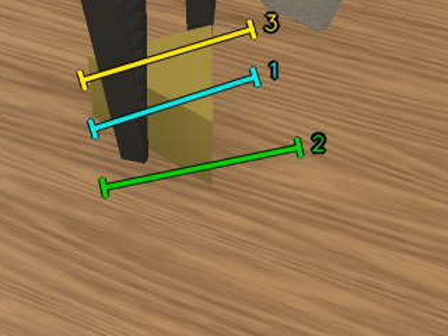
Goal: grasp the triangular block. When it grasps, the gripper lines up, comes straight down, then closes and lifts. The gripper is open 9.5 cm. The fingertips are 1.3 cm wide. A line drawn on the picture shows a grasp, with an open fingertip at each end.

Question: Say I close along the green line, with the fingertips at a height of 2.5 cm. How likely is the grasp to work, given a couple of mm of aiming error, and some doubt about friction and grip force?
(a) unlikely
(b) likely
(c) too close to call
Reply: a
